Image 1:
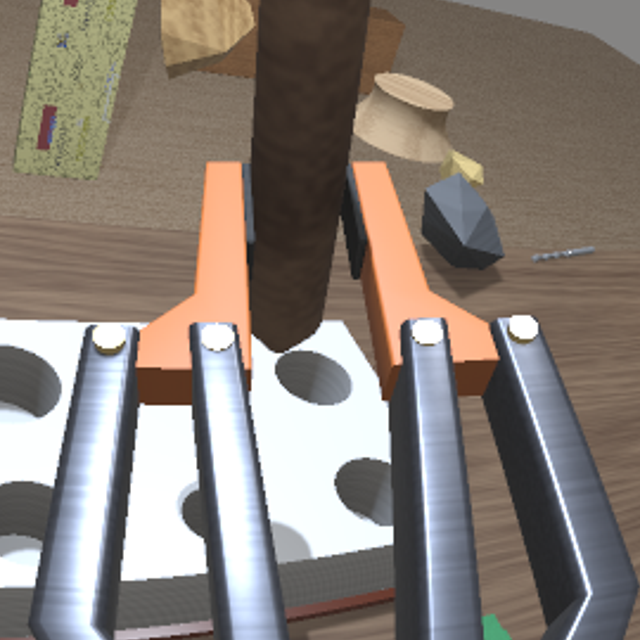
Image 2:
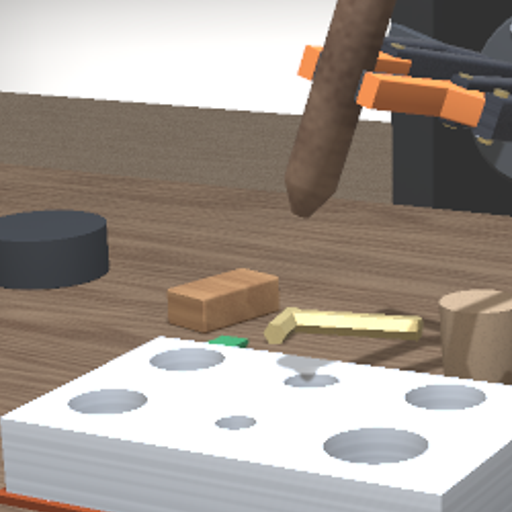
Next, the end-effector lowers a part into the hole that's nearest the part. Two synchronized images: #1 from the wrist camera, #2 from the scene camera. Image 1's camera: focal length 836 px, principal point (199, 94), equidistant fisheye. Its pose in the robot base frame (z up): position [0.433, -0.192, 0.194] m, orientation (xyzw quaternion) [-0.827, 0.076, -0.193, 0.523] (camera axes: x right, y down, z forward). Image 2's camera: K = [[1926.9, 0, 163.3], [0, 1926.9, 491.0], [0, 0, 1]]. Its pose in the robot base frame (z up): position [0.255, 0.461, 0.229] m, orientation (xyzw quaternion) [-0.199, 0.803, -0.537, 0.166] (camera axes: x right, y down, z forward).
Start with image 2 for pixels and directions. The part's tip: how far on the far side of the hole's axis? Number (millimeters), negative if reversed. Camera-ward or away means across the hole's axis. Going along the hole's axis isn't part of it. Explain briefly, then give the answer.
Image 2: tip at (300, 214), hole at (311, 377)
Image 1: tip at (278, 342), hole at (218, 511)
Let g be the gap along the axis, d the offset away from image 2's camera, and s the offset to the right in image 2
s ≈ -2.1 mm
In image 2 it looks 51.4 mm out along the axis: 0.95 g + 0.32 d = 51.4
In image 1 it looks -2.1 mm across the axis (right is positive): 0.9 d - 0.43 s = -2.1
Solving: g = 55.2 mm, d = -3.3 mm
Answer: -3.3
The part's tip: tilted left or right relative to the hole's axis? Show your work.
Tip at (300, 214)
50 mm back along its center line: (348, 60)
If it were straight, that would be at (296, 54)
The difference has a component of 51.8 px right
At about 3.28 px/mm, that's 51.8 / 3.28 = 15.8 mm
Its rear end leans asin(15.8 / 50) = 18° that way, so its tip points left
Answer: Left
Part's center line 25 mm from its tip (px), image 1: (287, 265)
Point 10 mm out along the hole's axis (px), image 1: (228, 487)
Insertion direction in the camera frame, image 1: [-0.24, 0.89, 0.38]
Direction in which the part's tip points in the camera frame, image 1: [-0.01, 0.81, 0.58]
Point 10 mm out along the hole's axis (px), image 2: (310, 348)
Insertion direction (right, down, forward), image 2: [0.05, 0.93, 0.37]
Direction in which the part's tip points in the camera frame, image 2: [-0.26, 0.89, 0.38]
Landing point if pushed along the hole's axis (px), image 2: (304, 380)
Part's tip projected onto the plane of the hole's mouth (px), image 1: (214, 499)
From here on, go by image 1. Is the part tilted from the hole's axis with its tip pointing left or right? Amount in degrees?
8° right
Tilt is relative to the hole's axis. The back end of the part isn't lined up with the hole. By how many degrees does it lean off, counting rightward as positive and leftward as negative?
-8°
